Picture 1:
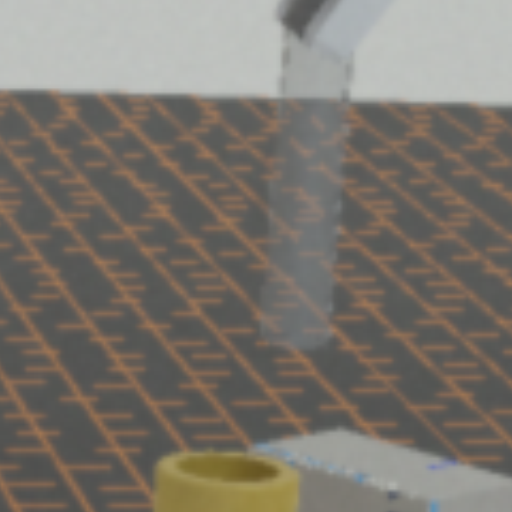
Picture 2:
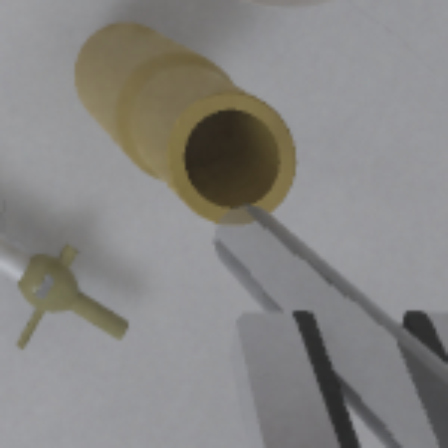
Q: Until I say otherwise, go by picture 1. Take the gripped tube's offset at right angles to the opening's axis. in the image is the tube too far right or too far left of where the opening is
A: too far right
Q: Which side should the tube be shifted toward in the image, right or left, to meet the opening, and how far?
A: Left, 8 mm
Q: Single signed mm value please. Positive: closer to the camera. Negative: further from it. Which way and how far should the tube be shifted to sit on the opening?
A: -1
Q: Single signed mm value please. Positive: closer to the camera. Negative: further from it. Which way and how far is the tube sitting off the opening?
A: 1
